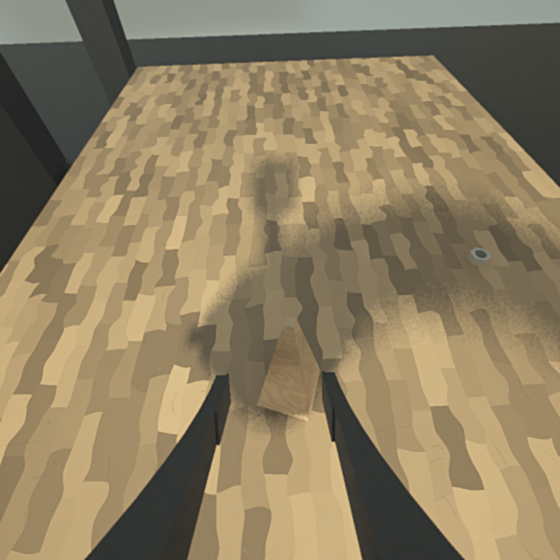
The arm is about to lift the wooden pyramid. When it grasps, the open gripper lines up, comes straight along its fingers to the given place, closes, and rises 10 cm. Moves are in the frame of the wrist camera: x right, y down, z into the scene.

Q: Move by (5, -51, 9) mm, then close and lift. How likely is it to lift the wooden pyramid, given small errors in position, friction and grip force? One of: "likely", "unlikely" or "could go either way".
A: could go either way

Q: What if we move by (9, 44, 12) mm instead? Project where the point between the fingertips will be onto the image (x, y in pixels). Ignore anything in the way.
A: (292, 461)

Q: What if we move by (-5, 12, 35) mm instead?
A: (268, 386)

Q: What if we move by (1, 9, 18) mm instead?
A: (277, 391)

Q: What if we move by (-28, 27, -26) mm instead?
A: (205, 474)

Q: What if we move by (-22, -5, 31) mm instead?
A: (240, 360)

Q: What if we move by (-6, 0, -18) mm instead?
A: (260, 400)
